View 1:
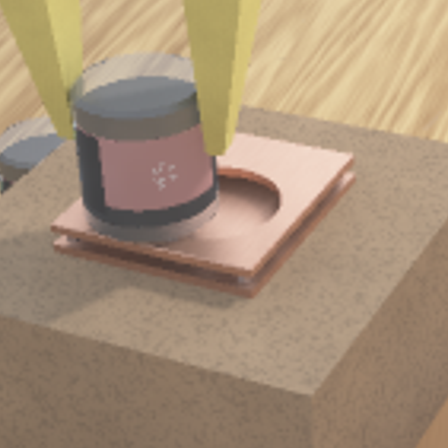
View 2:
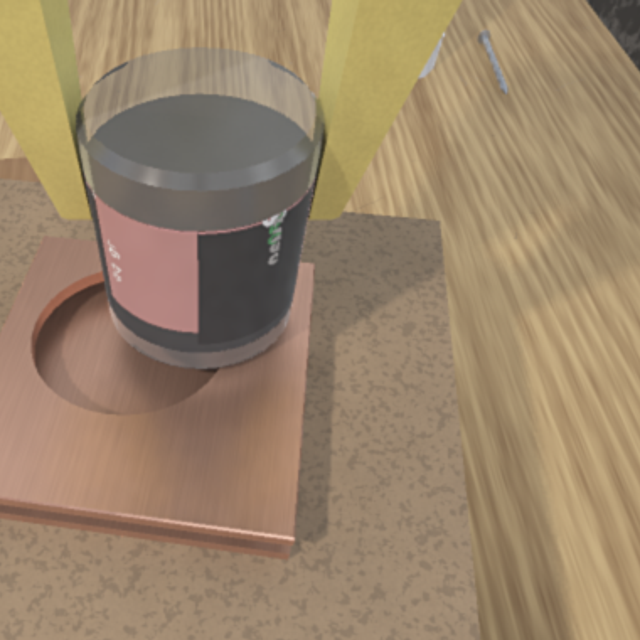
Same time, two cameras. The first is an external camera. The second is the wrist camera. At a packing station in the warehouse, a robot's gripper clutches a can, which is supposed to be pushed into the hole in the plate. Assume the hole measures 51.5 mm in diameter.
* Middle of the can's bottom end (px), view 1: (152, 211)
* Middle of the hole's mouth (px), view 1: (210, 202)
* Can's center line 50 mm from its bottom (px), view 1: (140, 85)
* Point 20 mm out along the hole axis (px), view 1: (206, 153)
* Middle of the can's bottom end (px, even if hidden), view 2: (200, 303)
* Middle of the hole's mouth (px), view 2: (130, 334)
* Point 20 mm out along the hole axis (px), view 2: (121, 274)
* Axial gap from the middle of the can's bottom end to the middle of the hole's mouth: 0.2 mm
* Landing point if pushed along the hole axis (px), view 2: (200, 304)
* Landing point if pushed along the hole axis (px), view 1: (152, 211)
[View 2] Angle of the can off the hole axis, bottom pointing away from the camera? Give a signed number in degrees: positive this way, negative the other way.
0
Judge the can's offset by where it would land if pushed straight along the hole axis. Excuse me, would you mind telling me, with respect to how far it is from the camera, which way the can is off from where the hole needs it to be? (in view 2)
Too far from the camera
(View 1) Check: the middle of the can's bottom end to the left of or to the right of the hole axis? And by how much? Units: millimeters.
Left, 21.2 mm
